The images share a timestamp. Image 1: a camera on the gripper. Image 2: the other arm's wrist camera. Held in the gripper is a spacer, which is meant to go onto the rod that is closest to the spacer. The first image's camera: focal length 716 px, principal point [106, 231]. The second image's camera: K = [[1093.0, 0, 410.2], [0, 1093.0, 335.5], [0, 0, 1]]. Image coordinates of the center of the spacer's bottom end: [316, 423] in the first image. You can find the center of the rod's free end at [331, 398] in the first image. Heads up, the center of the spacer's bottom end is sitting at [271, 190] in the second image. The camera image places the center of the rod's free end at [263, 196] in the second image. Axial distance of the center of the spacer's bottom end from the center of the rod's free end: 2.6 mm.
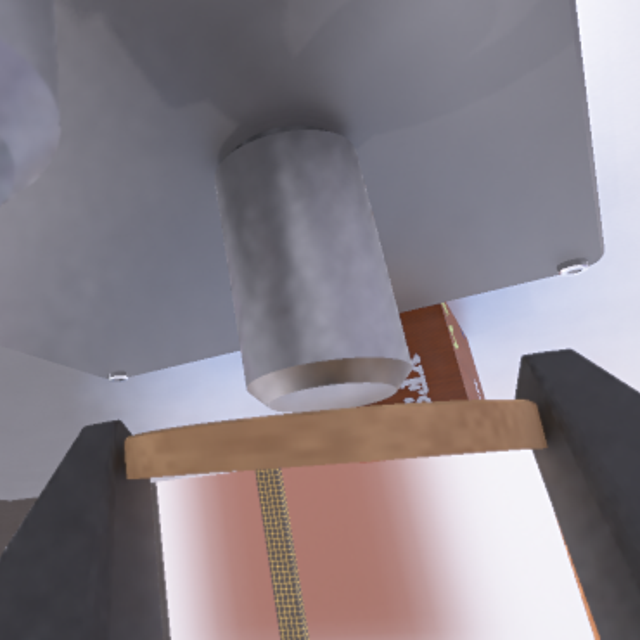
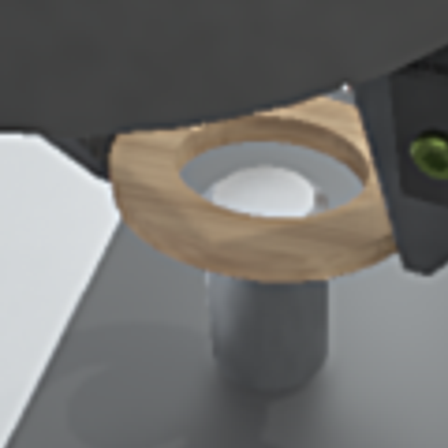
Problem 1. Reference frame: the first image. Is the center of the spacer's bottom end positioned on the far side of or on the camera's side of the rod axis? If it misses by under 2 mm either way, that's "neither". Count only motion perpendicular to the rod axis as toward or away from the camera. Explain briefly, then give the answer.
The first image: leading end at [316, 423], rod at [331, 398]
The second image: leading end at [271, 190], rod at [263, 196]
Let g be the gap along the axis, d the offset away from the first image's camera, and s the offset to the right in the first image
s ≈ -2.0 mm
In the first image it looks 2.3 mm out along the axis: 0.98 g + 0.2 d = 2.3
In the second image it looks 1.1 mm across the axis (right is positive): 0.52 d - 0.86 s = 1.1
Solving: g = 2.6 mm, d = -1.2 mm
Answer: neither

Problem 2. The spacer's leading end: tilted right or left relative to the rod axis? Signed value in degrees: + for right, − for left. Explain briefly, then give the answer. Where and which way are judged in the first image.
Leading end at [316, 423]
10 mm back along its center line: [333, 526]
If it were straight, that would be at [336, 526]
The difference has a component of 3.2 px left
At about 10.39 px/mm, that's 3.2 / 10.39 = 0.3 mm
Its tail end leans asin(0.3 / 10) = 2° that way, so its leading end points right
Answer: 2

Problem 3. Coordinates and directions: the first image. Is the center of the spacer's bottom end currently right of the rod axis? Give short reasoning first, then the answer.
Leading end at [316, 423], rod at [331, 398]
Gap along the axis ≈ 2.6 mm
Pushed straight on, it lands at [311, 399]
Its miss has a component of 19.1 px left
Scale that way ≈ 9.67 px/mm
Offset = 19.1 / 9.67 = 2.0 mm
Answer: No

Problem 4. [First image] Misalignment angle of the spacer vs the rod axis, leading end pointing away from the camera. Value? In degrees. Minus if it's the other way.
-7

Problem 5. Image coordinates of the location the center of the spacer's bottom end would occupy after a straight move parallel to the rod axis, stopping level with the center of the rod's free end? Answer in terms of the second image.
[272, 205]

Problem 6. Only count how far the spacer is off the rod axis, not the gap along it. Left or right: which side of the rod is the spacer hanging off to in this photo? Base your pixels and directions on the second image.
right

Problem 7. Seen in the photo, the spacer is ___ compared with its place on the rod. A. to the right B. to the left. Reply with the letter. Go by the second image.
A
